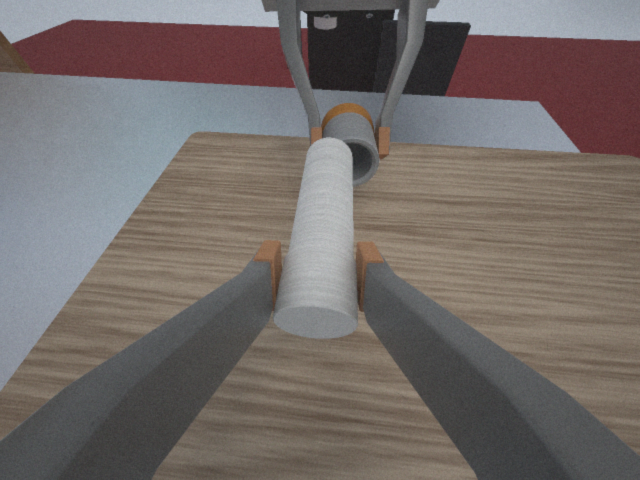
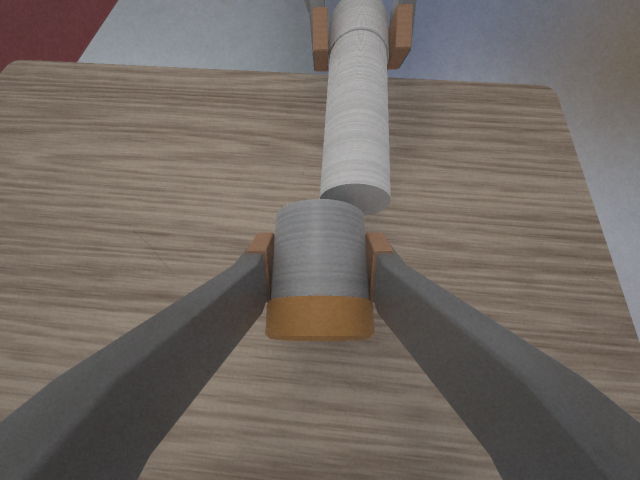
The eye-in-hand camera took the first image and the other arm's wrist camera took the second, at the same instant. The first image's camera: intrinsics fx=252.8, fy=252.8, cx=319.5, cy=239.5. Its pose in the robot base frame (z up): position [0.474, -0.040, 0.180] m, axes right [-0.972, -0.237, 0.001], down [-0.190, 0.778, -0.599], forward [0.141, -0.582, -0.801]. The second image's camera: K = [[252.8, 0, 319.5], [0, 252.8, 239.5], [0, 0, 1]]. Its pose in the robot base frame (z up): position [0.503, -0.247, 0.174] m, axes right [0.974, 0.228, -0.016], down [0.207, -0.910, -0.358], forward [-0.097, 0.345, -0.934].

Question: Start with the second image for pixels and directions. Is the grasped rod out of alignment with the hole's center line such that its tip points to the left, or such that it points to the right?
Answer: left
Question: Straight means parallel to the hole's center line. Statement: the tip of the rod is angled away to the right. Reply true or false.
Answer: false
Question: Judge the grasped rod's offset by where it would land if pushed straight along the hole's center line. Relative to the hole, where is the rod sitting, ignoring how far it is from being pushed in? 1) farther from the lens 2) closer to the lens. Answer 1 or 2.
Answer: 2
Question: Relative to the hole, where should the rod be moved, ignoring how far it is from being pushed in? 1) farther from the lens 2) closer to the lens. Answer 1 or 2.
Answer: 1
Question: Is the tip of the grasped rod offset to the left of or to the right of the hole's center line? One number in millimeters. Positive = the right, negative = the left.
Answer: 16.3
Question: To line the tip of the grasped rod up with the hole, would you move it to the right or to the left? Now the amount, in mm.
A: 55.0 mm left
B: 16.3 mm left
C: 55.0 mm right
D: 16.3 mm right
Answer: B
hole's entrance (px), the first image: (350, 165)
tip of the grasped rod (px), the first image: (329, 159)
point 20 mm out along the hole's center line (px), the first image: (352, 182)
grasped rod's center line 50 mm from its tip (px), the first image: (324, 208)
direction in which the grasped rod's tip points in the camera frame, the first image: [0.07, -0.77, 0.63]
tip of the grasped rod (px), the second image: (354, 202)
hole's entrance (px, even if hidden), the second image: (320, 218)
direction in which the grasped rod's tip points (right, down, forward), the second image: [-0.06, 0.95, -0.31]
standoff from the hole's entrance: 4.8 mm
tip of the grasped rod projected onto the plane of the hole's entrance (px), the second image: (354, 211)
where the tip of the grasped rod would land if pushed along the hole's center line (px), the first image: (329, 155)
